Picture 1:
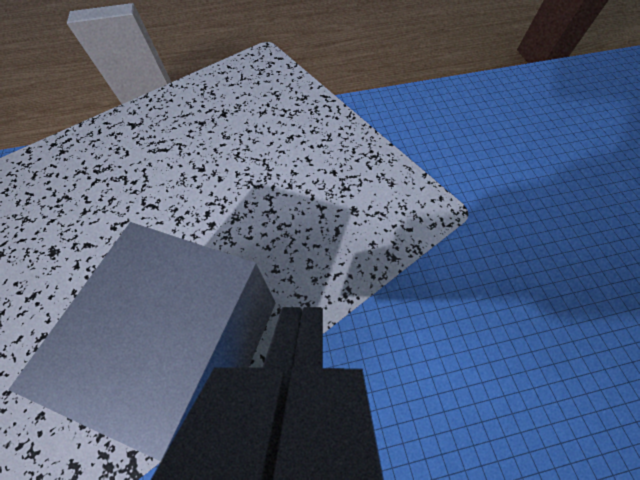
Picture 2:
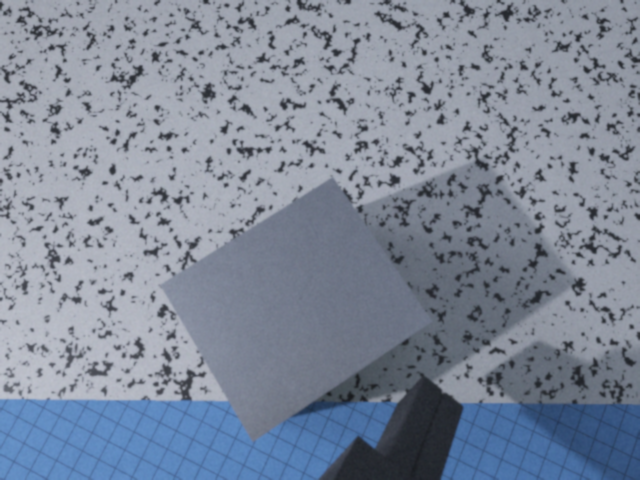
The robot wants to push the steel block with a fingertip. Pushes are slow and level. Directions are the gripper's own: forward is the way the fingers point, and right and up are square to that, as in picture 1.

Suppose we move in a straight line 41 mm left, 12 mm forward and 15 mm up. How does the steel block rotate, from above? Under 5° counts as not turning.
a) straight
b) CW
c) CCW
c

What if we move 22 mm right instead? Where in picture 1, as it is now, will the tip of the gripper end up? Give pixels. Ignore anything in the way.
(352, 325)

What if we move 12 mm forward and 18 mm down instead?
(304, 346)
